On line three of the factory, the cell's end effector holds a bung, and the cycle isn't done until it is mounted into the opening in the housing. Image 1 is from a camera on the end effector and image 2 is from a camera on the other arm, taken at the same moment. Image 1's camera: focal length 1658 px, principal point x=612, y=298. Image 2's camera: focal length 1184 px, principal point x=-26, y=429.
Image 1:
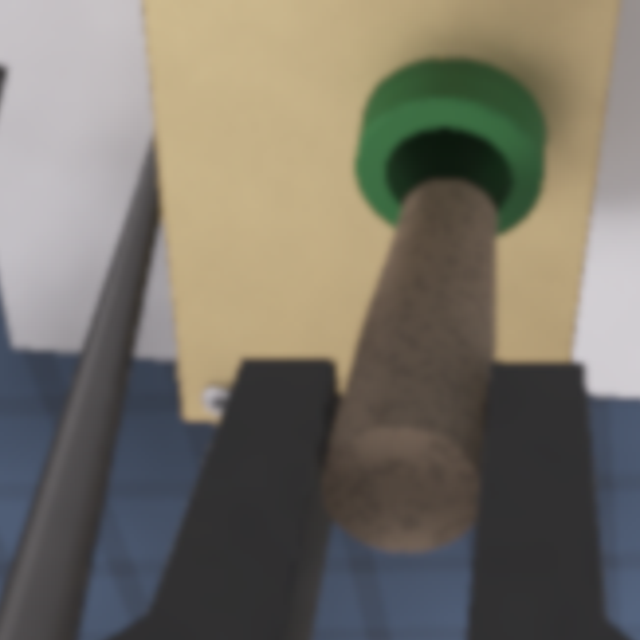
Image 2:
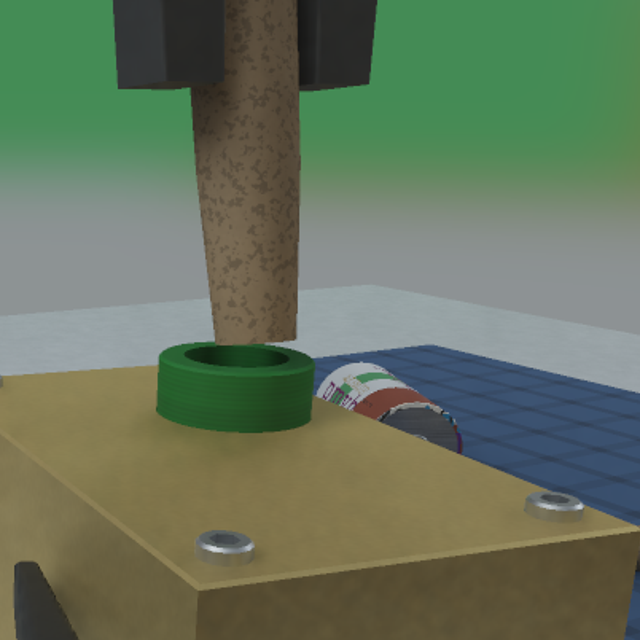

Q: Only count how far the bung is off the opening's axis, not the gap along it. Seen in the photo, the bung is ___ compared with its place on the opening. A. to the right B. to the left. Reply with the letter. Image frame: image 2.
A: A
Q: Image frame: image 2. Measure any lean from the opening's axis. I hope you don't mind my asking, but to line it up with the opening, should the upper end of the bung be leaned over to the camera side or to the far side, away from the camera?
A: Camera side
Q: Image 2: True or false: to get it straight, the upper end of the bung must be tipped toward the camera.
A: True
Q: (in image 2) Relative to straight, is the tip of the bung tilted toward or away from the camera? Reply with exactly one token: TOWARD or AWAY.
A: TOWARD
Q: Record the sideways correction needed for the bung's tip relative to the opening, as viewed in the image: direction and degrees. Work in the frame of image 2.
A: Left, 6°
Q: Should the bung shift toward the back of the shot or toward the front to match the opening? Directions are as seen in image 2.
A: Toward the back
